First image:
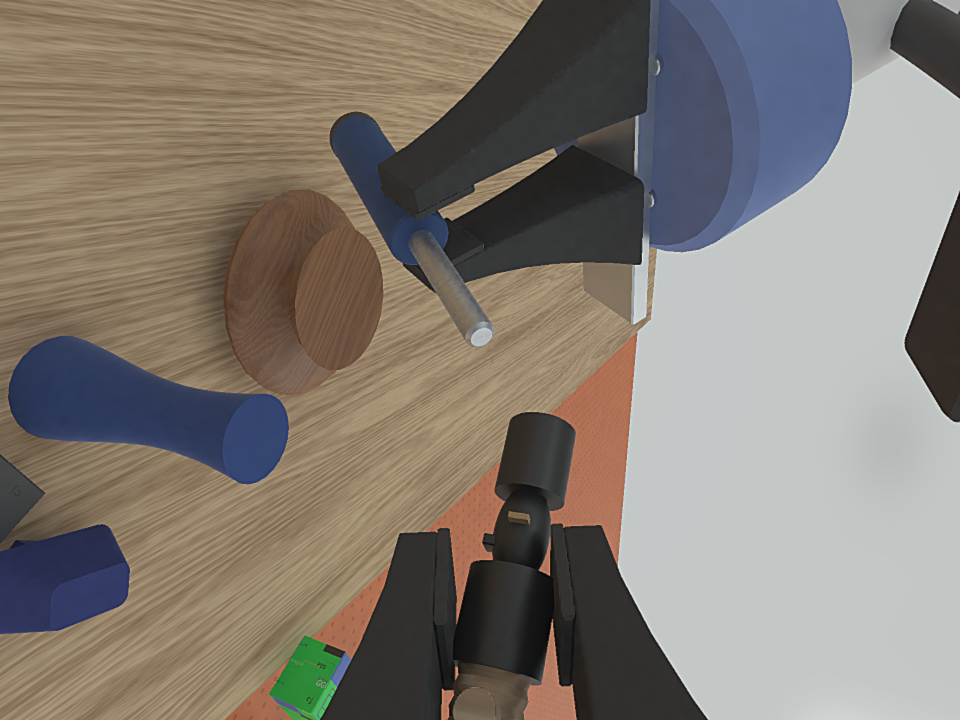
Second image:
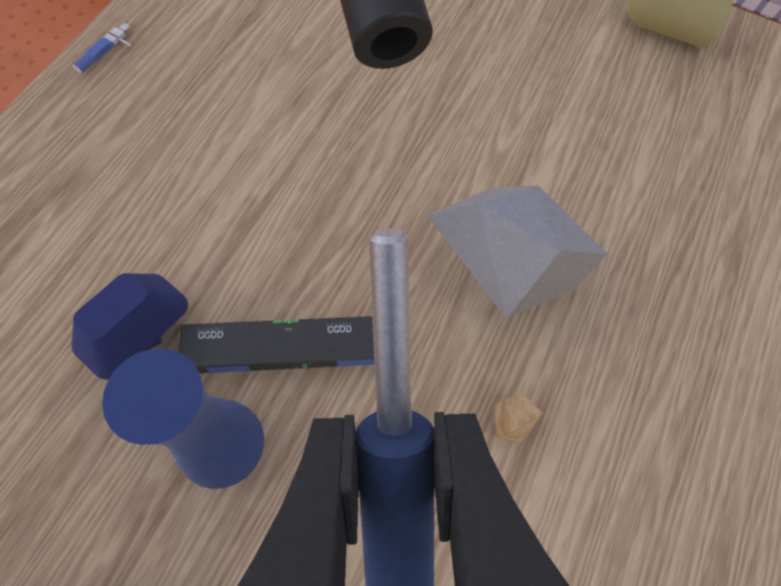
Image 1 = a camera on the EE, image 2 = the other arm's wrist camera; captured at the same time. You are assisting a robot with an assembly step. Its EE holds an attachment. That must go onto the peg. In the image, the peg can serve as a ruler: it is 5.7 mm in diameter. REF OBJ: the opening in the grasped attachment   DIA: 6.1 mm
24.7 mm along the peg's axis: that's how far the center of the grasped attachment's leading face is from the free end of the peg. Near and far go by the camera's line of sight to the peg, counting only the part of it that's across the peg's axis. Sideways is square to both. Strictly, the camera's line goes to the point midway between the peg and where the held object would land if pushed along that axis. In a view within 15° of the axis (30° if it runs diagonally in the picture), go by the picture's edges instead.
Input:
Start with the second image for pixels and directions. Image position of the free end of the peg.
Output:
(388, 232)

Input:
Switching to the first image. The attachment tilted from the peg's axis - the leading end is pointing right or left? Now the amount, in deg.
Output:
right, 39°

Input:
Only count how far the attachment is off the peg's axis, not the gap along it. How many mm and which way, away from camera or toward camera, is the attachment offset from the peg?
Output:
1.4 mm toward the camera.

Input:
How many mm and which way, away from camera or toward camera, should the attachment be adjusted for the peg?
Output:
1.4 mm away from the camera.

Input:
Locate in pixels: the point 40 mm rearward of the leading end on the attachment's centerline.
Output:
(487, 710)

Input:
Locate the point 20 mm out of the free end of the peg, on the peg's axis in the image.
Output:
(529, 412)

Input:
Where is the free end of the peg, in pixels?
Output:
(481, 337)

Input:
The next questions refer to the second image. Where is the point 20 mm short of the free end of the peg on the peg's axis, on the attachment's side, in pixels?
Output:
(383, 84)

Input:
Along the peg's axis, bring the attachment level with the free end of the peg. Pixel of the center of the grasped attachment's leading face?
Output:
(398, 232)

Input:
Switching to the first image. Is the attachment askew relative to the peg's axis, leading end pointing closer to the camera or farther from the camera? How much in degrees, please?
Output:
closer, 3°

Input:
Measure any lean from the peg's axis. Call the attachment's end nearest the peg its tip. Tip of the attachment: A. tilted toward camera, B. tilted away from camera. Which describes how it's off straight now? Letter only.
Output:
A

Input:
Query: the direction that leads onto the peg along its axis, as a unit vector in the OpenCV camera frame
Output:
[-0.38, -0.62, 0.68]

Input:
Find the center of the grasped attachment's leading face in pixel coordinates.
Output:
(542, 427)

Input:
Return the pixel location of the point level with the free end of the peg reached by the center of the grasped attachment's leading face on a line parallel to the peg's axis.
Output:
(481, 330)

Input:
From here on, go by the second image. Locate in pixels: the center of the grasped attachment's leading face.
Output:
(393, 44)

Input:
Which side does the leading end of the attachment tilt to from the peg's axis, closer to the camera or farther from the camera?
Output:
closer

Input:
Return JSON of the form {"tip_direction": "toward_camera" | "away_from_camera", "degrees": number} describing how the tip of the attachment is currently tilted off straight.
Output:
{"tip_direction": "toward_camera", "degrees": 37}
